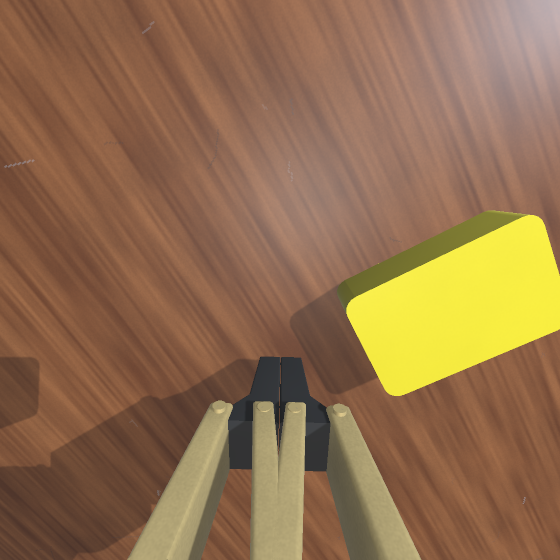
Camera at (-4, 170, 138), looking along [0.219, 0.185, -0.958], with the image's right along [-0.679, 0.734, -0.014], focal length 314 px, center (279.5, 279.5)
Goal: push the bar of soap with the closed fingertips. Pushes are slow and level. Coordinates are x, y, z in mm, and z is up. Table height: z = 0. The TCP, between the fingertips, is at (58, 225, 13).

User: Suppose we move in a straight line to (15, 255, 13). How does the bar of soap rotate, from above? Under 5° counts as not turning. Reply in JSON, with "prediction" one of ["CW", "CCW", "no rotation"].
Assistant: {"prediction": "CCW"}
